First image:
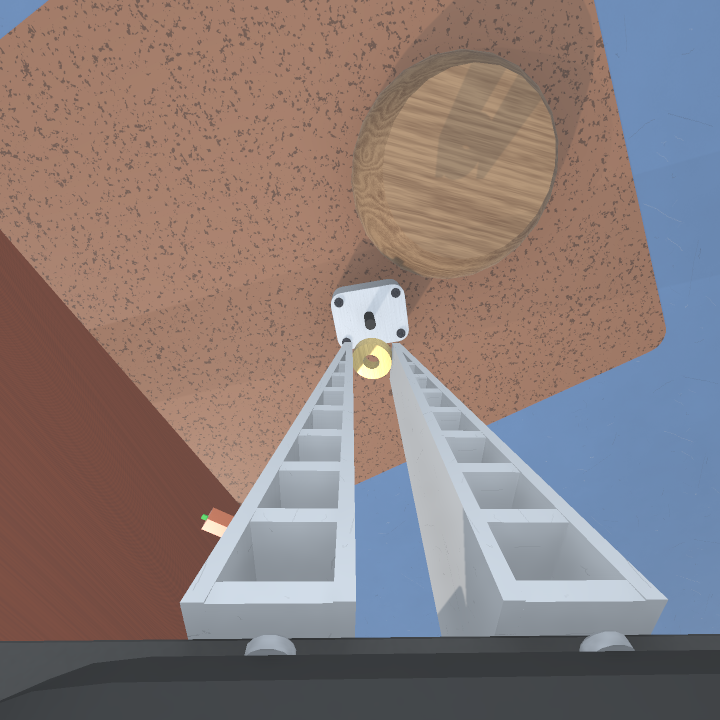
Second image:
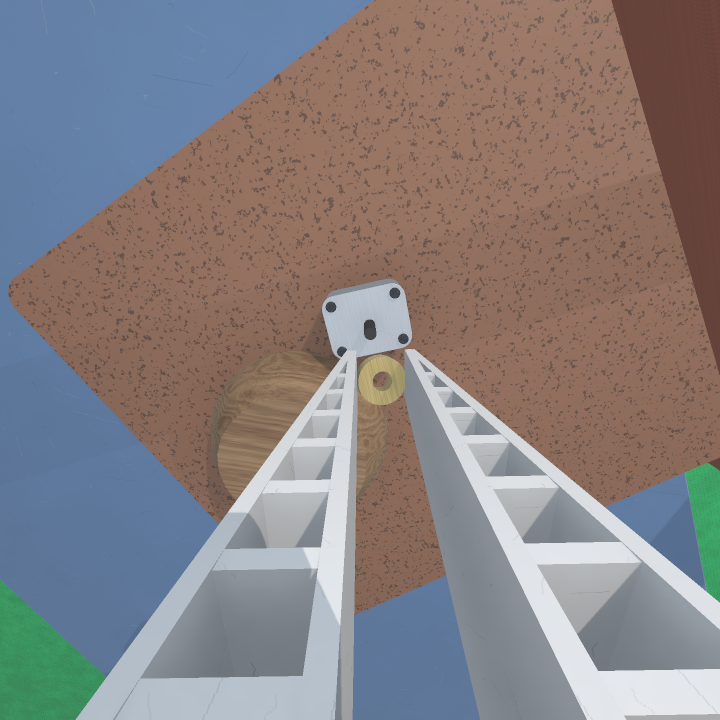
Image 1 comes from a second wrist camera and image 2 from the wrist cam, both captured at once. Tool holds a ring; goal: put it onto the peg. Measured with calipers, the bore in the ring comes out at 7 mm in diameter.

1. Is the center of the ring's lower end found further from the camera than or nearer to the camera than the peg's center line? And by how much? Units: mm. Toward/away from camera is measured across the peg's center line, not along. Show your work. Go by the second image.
The second image: leading end at (378, 377), peg at (370, 334)
The first image: leading end at (373, 354), peg at (370, 324)
Let g be the gap along the axis, d the offset away from the second image's camera, and s the offset to the right in the second image
s ≈ 1.5 mm
In the second image it looks 16.1 mm out along the axis: 0.26 g + 0.96 d - 0.01 s = 16.1
In the first image it looks 13.2 mm out along the axis: 0.27 g - 0.95 d - 0.12 s = 13.2
Solving: g = 55.6 mm, d = 1.7 mm
=> Further, 1.7 mm
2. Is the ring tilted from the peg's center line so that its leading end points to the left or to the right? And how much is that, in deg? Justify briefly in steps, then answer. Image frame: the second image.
Leading end at (378, 377)
10 mm back along its center line: (385, 383)
If it were straight, that would be at (380, 389)
The difference has a component of 5.9 px to the right
At about 2.97 px/mm, that's 5.9 / 2.97 = 2.0 mm
Its rear end leans asin(2.0 / 10) = 12° that way, so its leading end points to the left
=> Left, 12°
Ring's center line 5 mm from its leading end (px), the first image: (371, 360)
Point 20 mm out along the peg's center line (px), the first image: (372, 334)
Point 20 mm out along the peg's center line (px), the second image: (371, 345)
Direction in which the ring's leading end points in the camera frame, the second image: [-0.18, -0.15, 0.97]
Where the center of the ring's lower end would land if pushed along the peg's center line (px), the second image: (373, 337)
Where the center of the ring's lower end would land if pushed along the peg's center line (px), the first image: (367, 321)
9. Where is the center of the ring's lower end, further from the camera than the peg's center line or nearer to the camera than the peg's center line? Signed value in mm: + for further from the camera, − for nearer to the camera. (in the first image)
-1.9
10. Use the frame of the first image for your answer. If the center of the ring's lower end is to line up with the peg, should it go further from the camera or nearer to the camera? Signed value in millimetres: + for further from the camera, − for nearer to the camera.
1.9
